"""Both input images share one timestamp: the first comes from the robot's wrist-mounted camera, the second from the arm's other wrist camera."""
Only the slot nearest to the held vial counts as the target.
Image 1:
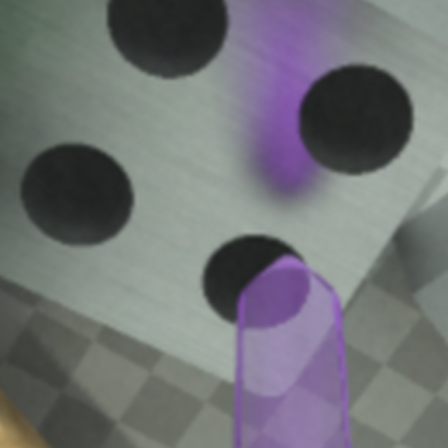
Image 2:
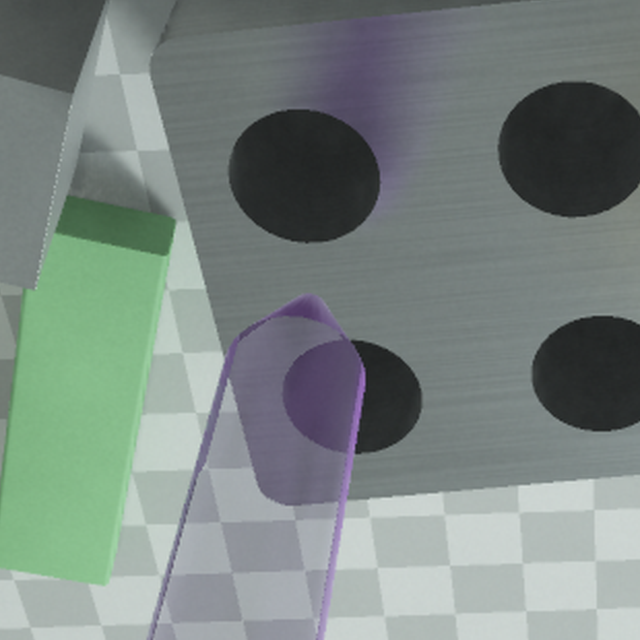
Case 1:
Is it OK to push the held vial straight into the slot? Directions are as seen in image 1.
No. Move the held vial 4.9 mm to the left and 8.8 mm away from the viewer. Then guide it straight in.
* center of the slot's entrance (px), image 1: (255, 283)
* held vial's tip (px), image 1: (289, 267)
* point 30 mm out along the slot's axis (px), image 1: (253, 392)
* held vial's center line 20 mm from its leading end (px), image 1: (290, 341)
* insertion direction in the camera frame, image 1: [-0.01, -0.65, 0.76]
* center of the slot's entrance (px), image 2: (304, 177)
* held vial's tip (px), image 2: (309, 307)
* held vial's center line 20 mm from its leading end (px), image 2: (285, 415)
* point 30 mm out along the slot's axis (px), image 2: (267, 326)
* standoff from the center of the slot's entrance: 10.9 mm
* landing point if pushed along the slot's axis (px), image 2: (320, 256)
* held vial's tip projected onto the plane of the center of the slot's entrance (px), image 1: (288, 231)
